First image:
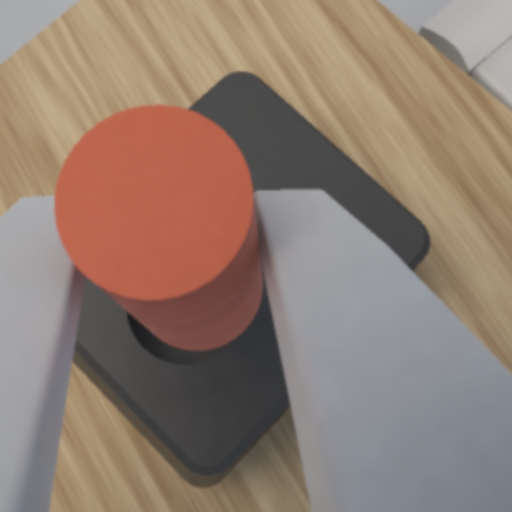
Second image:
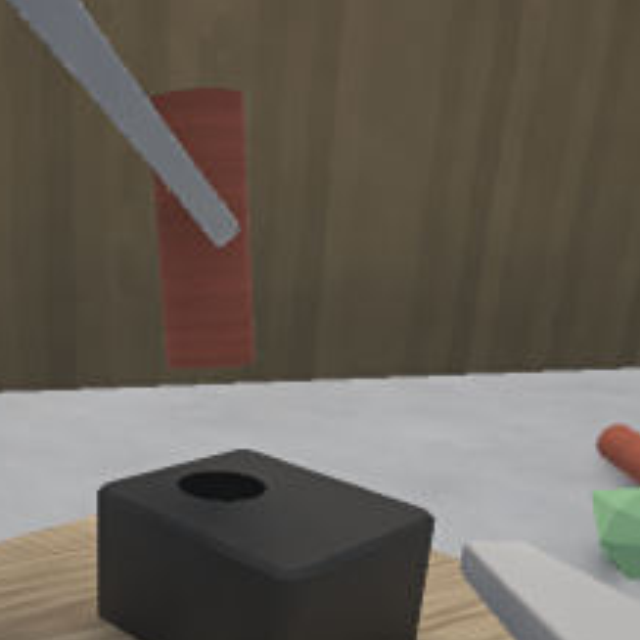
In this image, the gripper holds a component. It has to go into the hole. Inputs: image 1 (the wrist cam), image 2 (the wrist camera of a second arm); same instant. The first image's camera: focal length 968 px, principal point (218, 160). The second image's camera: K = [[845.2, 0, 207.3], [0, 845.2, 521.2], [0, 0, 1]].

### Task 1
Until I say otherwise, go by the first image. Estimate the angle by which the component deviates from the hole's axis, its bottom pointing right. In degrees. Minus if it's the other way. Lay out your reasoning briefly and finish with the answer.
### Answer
Bottom at (197, 284)
30 mm back along its center line: (174, 240)
If it were straight, that would be at (201, 210)
The difference has a component of 27.3 px left
At about 9.45 px/mm, that's 27.3 / 9.45 = 2.9 mm
Its upper end leans asin(2.9 / 30) = 6° that way, so its bottom points right
=> 6

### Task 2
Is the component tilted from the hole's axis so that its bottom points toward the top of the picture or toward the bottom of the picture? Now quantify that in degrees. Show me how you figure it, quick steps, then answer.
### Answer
Bottom at (197, 284)
30 mm back along its center line: (174, 240)
If it were straight, that would be at (201, 210)
The difference has a component of 28.9 px toward the bottom of the picture
At about 9.01 px/mm, that's 28.9 / 9.01 = 3.2 mm
Its upper end leans asin(3.2 / 30) = 6° that way, so its bottom points toward the top of the picture
=> 6 degrees up

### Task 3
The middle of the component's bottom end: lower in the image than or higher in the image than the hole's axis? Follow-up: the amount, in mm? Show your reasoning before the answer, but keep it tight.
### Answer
Bottom at (197, 284), hole at (185, 305)
Gap along the axis ≈ 26.3 mm
Pushed straight in, it lands at (195, 327)
Its miss has a component of 21.9 px toward the bottom of the picture
Scale that way ≈ 6.15 px/mm
Offset = 21.9 / 6.15 = 3.6 mm
=> 3.6 mm lower

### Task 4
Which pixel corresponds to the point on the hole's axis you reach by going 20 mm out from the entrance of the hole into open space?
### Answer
(185, 271)

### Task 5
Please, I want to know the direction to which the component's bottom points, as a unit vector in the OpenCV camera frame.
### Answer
[0.06, 0.28, 0.96]

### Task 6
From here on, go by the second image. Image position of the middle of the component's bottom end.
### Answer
(210, 362)

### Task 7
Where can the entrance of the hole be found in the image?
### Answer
(221, 485)

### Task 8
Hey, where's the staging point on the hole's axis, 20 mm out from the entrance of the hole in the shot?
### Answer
(227, 392)

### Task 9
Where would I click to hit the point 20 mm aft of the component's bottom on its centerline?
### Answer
(204, 257)

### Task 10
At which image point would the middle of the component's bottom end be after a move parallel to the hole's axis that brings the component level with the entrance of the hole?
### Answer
(204, 487)
